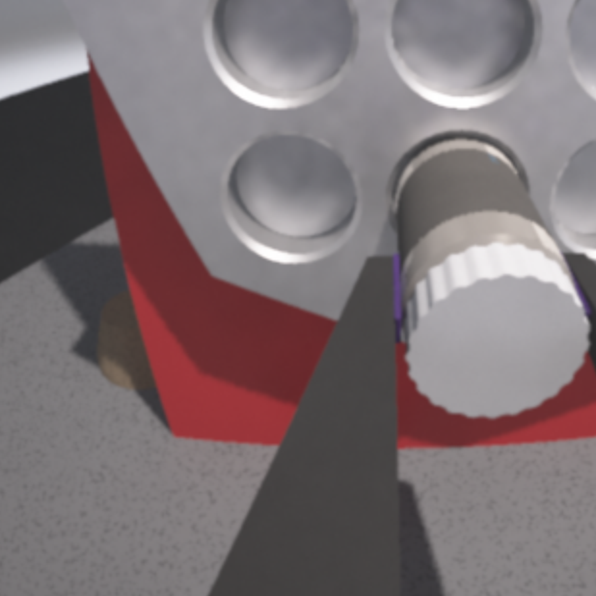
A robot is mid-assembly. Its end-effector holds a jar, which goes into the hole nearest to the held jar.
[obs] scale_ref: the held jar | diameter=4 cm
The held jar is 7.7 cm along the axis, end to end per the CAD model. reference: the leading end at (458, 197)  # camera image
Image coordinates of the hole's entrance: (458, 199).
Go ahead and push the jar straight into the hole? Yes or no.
Yes. It's lined up and straight, so guide it straight in.
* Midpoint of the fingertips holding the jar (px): (477, 264)
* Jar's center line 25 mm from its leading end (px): (468, 233)
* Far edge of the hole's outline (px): (473, 254)
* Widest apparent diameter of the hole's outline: 133 px
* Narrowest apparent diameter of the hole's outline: 120 px
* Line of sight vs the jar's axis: 25 deg
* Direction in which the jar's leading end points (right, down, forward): [0.01, -0.38, 0.93]
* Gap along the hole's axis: 0.2 mm
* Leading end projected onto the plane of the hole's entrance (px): (458, 197)
